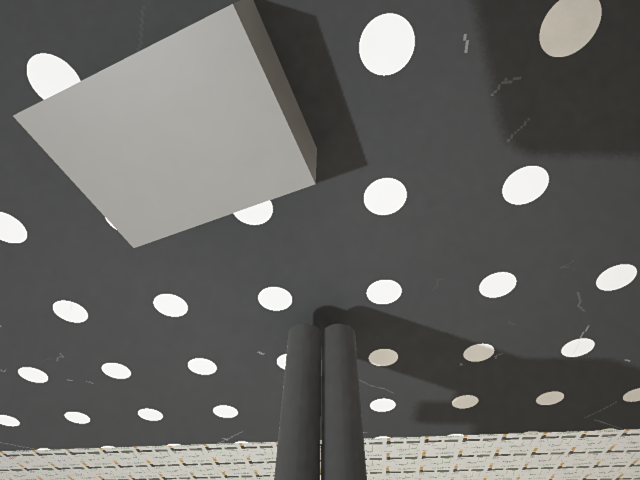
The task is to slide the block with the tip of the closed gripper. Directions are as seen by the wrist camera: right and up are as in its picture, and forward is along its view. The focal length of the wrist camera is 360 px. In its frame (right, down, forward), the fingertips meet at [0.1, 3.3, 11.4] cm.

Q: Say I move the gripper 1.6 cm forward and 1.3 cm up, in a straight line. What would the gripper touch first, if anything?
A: The table
